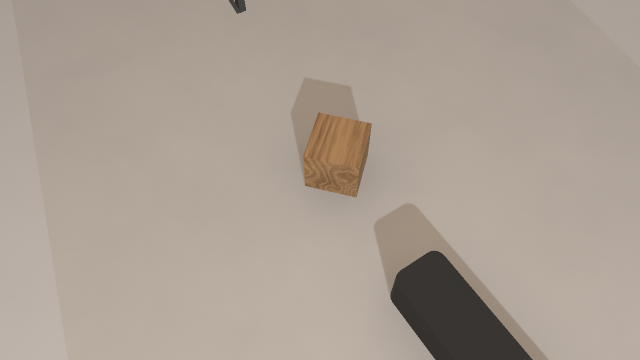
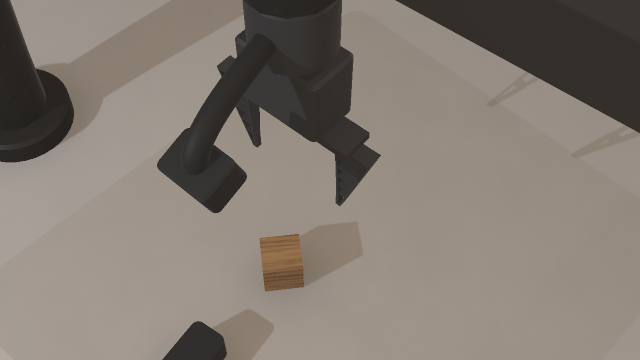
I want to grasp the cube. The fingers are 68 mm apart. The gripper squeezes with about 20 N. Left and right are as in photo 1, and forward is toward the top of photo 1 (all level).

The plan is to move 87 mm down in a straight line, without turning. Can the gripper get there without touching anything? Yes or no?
Yes
